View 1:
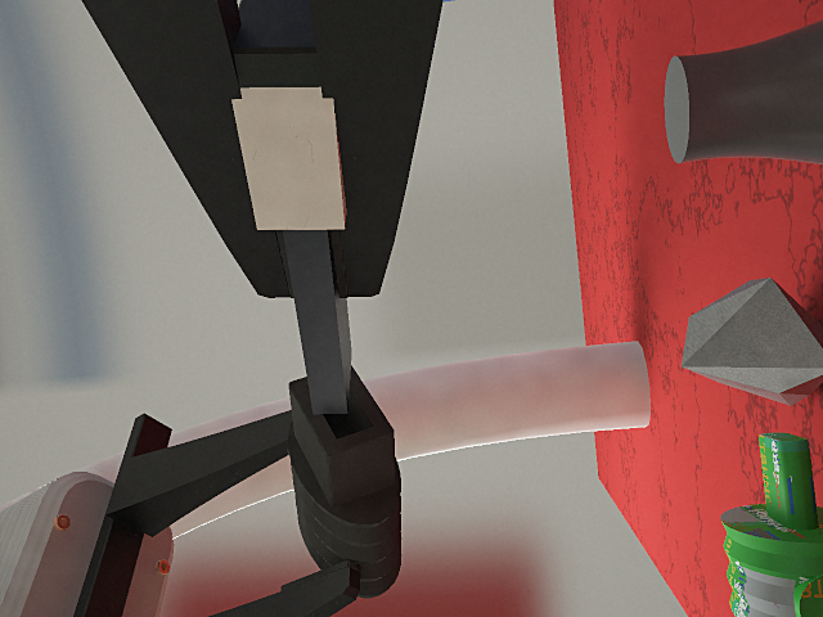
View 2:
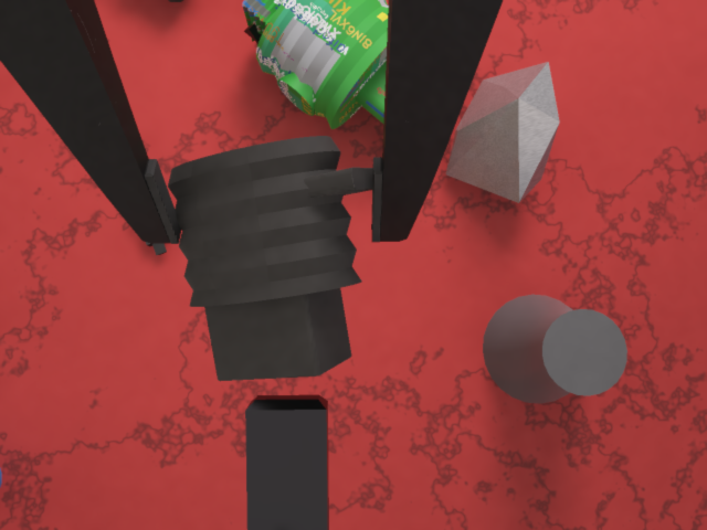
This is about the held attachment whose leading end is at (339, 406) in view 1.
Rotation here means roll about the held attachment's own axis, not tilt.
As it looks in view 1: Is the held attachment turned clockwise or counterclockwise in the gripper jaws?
counterclockwise
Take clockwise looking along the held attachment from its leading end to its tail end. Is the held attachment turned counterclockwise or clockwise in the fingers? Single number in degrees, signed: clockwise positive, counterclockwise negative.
-25.9
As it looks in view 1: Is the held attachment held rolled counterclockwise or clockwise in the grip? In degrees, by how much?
25.9° counterclockwise
